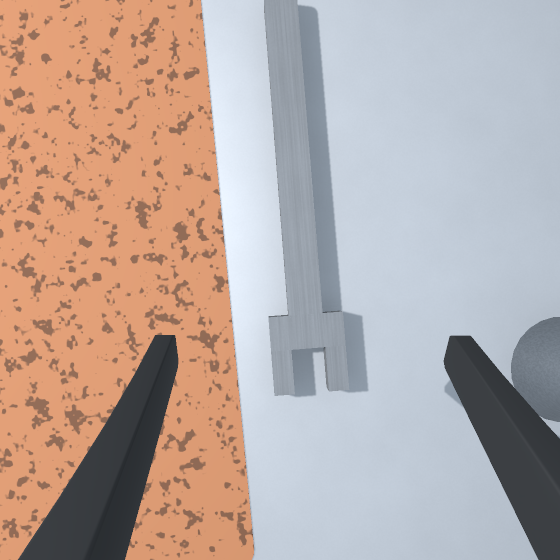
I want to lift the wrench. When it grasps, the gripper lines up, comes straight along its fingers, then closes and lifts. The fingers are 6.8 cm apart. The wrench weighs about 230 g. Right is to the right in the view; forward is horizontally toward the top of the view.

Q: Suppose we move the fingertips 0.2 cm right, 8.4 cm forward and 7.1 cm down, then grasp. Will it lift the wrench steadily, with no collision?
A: No.

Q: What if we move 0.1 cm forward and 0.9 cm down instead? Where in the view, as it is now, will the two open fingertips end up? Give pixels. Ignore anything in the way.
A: (184, 341) and (432, 342)

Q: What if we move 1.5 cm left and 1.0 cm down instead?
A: (130, 343) and (377, 343)

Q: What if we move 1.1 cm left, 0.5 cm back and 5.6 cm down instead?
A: (182, 341) and (360, 342)

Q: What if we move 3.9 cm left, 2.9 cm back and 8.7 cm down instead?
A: (134, 386) and (284, 386)

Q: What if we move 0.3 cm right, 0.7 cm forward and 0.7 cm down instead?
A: (195, 318) and (447, 319)

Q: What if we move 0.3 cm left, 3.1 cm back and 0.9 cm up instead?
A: (153, 488) and (449, 486)

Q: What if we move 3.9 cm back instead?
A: (176, 506) and (447, 504)

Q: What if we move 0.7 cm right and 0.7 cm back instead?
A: (204, 376) and (473, 376)
